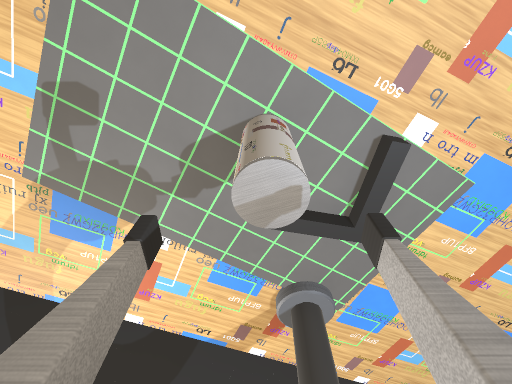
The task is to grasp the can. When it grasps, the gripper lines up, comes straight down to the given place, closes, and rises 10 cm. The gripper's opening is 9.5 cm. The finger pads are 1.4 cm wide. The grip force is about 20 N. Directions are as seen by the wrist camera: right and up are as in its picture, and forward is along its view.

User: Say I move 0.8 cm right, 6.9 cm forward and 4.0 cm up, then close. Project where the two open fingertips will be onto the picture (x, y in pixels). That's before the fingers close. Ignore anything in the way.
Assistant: [205, 161] and [336, 159]

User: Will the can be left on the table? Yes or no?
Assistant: No

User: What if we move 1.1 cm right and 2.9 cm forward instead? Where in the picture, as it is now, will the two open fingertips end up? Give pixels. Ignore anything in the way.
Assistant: [197, 222] and [361, 220]

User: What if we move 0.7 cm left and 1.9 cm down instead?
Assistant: [146, 268] and [348, 267]

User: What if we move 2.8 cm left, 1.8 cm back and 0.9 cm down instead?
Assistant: [74, 256] and [310, 255]
